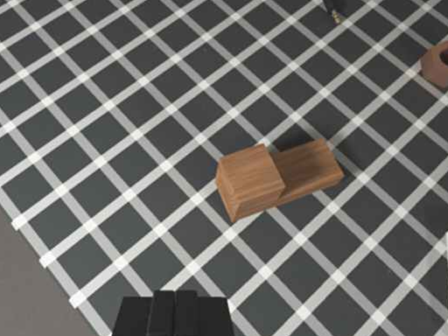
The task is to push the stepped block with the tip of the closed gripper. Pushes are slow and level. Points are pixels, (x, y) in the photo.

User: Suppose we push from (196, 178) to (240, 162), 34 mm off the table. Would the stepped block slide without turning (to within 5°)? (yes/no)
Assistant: no
